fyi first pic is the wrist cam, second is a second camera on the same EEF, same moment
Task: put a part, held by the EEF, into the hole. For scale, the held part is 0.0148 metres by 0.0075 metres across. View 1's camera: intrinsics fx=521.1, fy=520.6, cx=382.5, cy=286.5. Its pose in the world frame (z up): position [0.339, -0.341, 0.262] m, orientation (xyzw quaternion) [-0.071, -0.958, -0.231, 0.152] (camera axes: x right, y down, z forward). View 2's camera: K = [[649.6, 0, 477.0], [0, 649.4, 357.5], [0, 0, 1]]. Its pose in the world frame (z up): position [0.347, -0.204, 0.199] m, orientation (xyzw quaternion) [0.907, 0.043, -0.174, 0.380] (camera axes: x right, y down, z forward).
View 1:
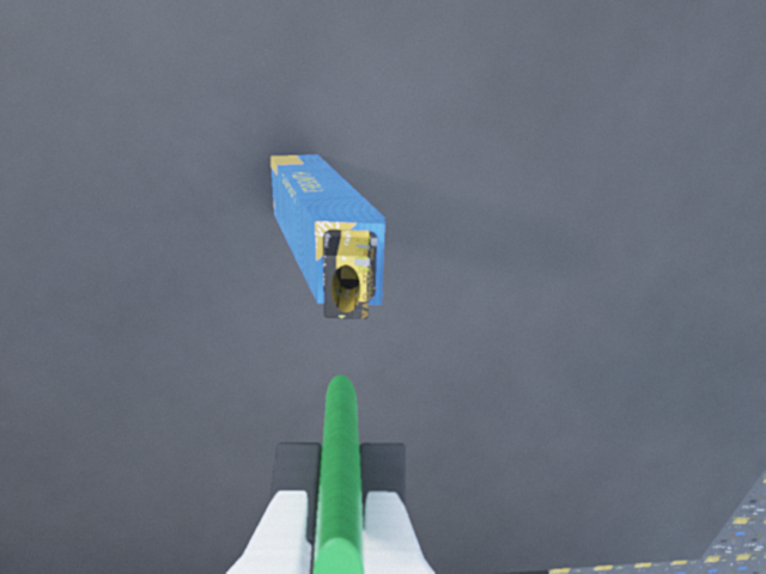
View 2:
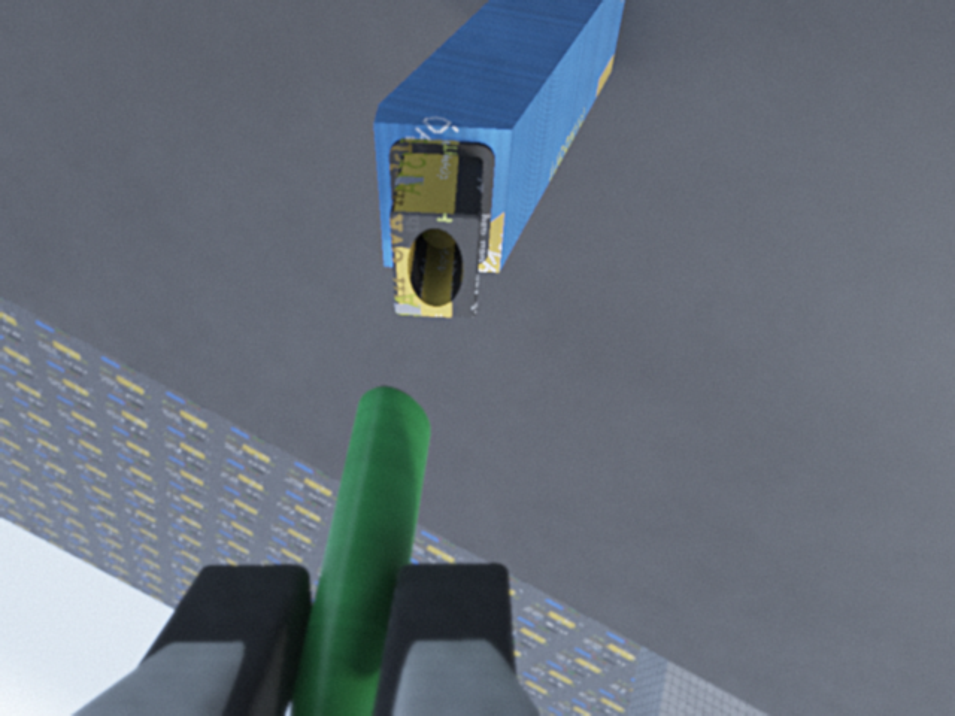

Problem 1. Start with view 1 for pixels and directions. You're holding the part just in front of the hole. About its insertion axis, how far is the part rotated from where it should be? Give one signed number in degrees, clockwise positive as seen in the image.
-3°
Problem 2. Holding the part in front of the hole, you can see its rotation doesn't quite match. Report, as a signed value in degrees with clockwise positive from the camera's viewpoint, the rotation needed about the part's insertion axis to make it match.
+3 degrees
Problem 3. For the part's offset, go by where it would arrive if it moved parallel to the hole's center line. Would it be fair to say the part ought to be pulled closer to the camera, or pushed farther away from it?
pulled
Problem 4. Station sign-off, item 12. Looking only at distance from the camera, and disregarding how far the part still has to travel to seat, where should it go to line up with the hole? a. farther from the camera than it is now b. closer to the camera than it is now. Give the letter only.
b
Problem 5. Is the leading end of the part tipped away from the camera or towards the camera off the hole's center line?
away
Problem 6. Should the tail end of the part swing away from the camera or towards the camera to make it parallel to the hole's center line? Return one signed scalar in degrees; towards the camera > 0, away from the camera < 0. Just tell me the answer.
-11
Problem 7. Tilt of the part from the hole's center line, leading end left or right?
left
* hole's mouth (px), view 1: (346, 288)
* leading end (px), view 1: (341, 401)
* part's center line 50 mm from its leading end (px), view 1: (339, 555)
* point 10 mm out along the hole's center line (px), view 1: (343, 304)
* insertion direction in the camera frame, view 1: [0.00, -0.43, 0.90]
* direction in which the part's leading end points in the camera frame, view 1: [-0.07, -0.27, 0.96]
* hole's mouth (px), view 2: (435, 269)
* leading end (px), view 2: (395, 419)
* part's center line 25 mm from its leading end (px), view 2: (346, 679)
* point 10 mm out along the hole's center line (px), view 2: (431, 312)
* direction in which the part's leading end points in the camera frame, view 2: [0.10, -0.84, 0.54]
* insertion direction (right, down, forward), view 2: [0.02, -0.73, 0.68]
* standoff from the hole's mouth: 39.4 mm
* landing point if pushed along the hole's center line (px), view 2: (424, 206)
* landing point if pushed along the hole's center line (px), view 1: (351, 322)
